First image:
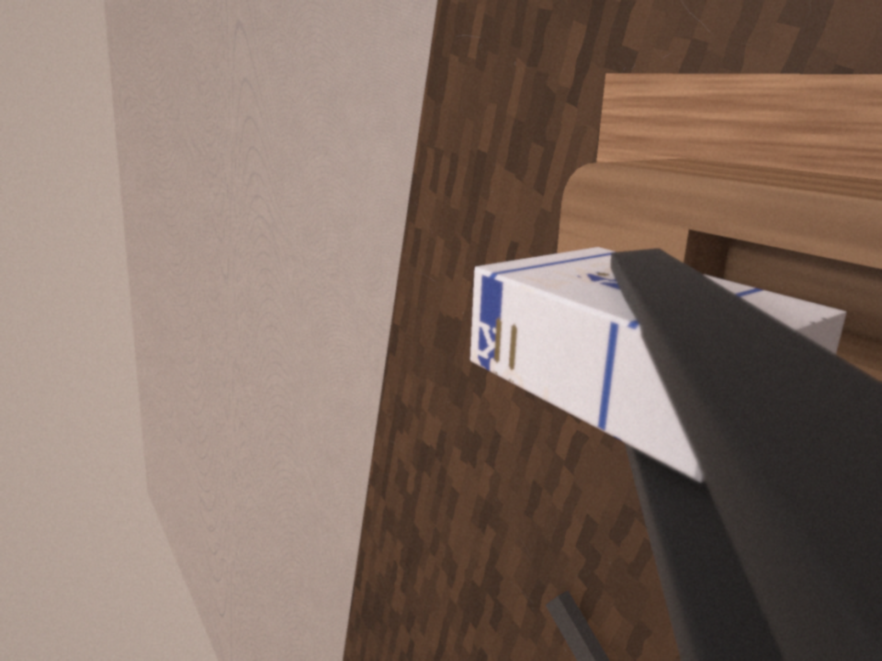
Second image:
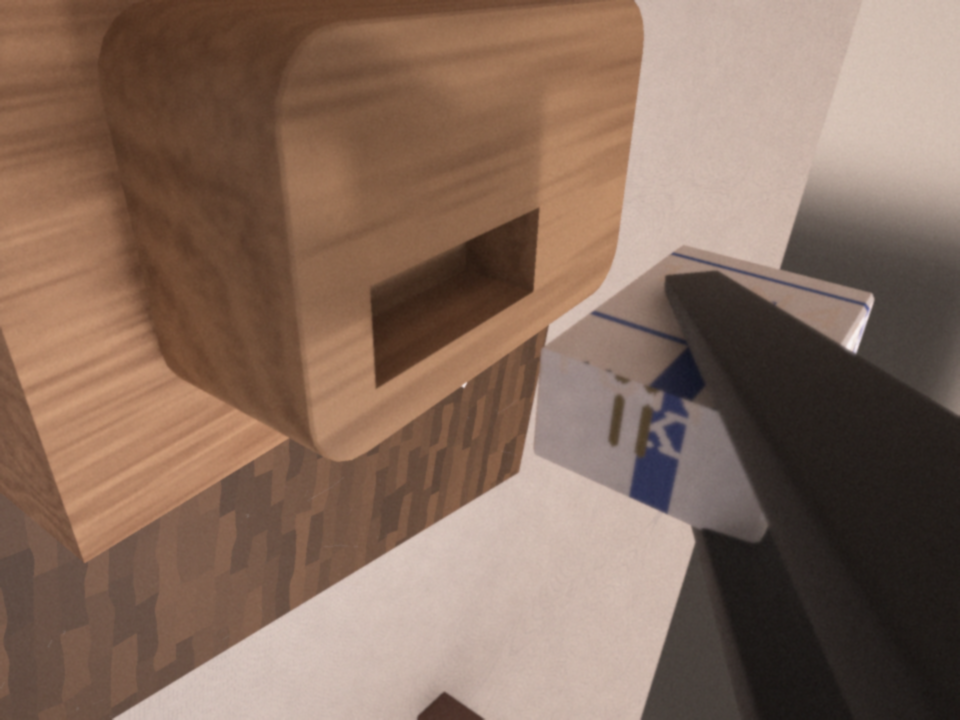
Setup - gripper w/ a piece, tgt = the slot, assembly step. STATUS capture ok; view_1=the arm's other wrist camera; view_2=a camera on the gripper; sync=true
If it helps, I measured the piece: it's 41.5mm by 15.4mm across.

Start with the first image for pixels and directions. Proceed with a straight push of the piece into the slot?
Yes. It's lined up and straight, so push it straight in.
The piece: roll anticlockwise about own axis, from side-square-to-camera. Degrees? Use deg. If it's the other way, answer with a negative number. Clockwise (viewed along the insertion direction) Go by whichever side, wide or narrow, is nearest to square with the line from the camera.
-31
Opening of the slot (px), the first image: (784, 295)
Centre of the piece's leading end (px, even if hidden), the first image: (696, 321)
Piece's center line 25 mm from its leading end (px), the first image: (586, 354)
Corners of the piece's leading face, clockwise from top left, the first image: (602, 250), (842, 313), (818, 413), (593, 327)
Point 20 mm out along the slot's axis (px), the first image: (720, 314)
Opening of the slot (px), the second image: (465, 289)
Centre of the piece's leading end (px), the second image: (613, 337)
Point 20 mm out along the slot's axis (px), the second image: (575, 327)
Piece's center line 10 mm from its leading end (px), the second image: (680, 359)
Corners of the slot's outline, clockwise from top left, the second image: (369, 286), (539, 207), (533, 291), (375, 389)
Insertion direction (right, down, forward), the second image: [-0.81, -0.32, 0.48]
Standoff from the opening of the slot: 26.0 mm
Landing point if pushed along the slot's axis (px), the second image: (466, 287)
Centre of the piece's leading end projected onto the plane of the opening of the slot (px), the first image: (782, 296)
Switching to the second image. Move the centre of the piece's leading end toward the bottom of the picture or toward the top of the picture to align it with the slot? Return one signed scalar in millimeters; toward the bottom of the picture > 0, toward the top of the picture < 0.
0.4
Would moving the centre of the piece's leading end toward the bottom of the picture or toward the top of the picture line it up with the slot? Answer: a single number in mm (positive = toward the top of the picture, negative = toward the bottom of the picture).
-0.4
